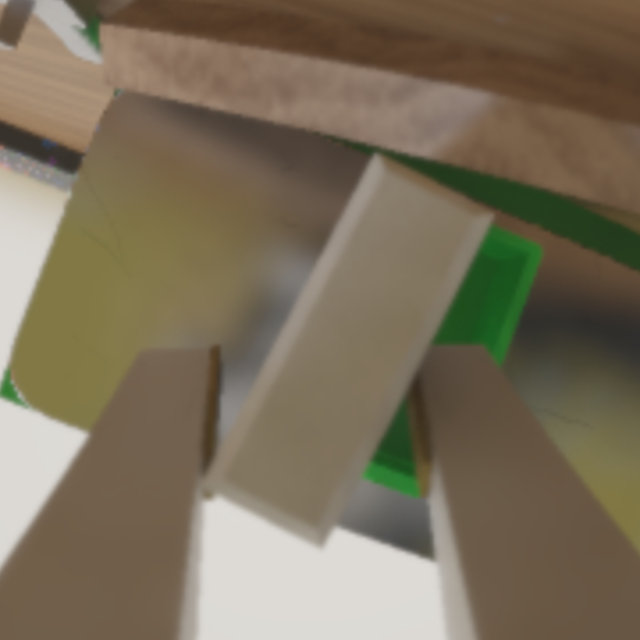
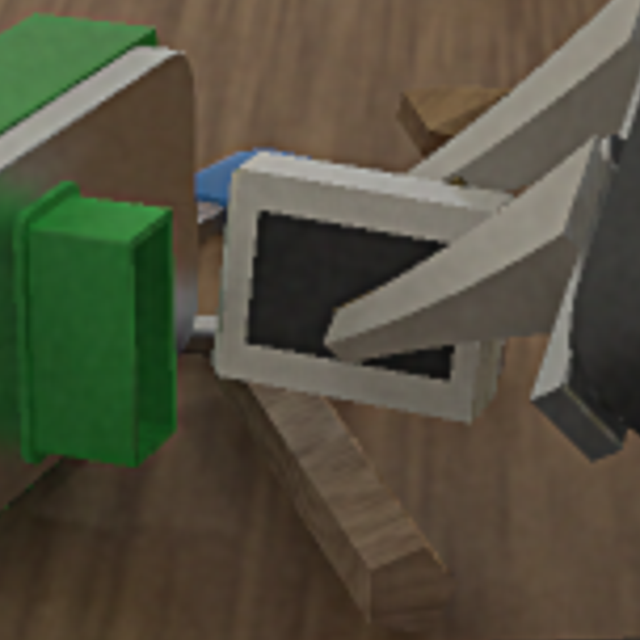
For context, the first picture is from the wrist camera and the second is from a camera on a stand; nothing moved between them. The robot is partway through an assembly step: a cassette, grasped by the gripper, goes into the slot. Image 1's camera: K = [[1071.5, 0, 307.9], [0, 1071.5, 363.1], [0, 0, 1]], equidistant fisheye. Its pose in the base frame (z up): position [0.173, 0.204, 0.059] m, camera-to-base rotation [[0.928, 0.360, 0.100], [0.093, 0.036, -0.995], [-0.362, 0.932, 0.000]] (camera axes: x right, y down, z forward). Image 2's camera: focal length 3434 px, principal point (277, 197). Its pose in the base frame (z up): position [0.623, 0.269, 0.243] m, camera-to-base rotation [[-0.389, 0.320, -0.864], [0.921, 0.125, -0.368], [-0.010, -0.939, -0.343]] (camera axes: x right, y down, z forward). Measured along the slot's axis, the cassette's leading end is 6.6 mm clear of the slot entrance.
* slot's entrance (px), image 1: (443, 353)
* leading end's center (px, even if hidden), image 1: (330, 380)
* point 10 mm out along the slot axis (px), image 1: (462, 356)
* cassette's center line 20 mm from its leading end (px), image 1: (338, 366)
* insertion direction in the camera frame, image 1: [-0.09, -0.04, 1.00]
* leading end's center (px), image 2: (230, 261)
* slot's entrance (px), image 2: (153, 338)
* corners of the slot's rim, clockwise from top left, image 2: (133, 248), (168, 220), (172, 425), (138, 456)
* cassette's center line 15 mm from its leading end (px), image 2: (327, 278)
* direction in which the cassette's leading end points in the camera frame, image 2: [-0.96, -0.17, 0.24]
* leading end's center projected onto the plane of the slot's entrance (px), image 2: (189, 255)
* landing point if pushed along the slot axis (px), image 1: (324, 377)

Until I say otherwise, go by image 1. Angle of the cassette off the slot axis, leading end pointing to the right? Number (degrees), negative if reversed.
4

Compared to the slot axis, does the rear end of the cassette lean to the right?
no

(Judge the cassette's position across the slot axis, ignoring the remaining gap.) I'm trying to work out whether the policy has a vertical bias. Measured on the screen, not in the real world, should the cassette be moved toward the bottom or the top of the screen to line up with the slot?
Top

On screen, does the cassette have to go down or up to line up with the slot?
Up

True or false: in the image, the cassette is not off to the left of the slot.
False

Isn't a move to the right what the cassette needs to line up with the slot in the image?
Yes

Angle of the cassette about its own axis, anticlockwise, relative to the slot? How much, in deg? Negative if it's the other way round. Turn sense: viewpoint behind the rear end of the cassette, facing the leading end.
-6

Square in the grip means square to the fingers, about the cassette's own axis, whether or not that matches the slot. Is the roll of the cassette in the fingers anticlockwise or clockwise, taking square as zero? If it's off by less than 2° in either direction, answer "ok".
clockwise

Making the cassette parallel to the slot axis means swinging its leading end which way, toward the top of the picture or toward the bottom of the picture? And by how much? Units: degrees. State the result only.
7° up

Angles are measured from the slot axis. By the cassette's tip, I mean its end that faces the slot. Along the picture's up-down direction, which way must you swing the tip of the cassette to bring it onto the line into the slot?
Upward

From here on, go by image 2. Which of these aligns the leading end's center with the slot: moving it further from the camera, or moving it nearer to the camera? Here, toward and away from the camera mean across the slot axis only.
nearer

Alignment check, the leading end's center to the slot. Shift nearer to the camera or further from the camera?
nearer

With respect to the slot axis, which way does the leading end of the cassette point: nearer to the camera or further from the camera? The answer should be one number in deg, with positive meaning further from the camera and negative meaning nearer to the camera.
-8

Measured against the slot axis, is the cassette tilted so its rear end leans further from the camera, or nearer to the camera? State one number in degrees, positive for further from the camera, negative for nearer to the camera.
8
